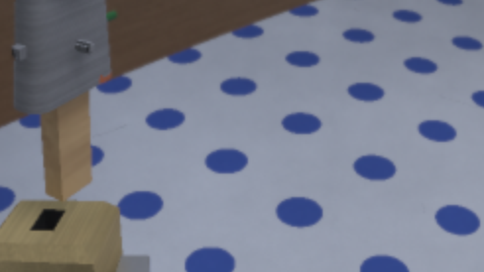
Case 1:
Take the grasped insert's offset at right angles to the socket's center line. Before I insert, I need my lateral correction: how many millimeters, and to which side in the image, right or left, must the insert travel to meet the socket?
4 mm, left

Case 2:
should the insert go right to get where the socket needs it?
no

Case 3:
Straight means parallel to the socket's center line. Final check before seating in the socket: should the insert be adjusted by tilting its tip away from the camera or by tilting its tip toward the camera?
It should be adjusted by tilting its tip 9° toward the camera.

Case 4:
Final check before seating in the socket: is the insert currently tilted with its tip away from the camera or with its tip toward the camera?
It is tilted with its tip 9° away from the camera.

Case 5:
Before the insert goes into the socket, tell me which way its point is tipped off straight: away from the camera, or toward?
Away

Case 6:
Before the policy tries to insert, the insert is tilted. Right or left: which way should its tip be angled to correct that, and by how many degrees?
Right, 2 degrees

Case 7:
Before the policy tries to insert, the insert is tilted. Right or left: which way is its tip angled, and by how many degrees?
Left, 2 degrees

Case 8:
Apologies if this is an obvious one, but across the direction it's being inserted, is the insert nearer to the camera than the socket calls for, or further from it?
further

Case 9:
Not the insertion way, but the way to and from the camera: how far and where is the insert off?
1 mm too far from the camera

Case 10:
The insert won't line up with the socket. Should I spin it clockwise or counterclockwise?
Spin it 26° counterclockwise.

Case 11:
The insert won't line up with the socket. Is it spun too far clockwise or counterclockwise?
It's spun 26° too far clockwise.

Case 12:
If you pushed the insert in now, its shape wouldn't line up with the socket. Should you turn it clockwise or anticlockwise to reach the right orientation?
Turn it anticlockwise.
